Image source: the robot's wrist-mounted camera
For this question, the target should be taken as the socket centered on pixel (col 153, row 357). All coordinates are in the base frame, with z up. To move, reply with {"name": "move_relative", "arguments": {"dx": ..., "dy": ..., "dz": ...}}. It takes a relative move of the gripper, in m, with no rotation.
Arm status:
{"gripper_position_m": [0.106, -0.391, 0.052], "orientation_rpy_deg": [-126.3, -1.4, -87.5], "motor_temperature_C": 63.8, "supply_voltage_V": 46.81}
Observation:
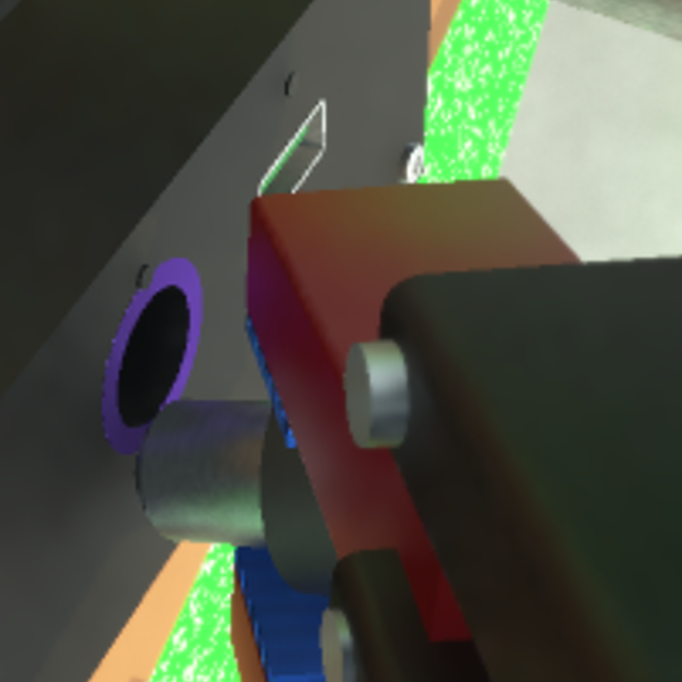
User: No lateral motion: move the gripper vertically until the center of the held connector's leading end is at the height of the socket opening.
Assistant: {"name": "move_relative", "arguments": {"dx": 0.000, "dy": 0.000, "dz": -0.002}}
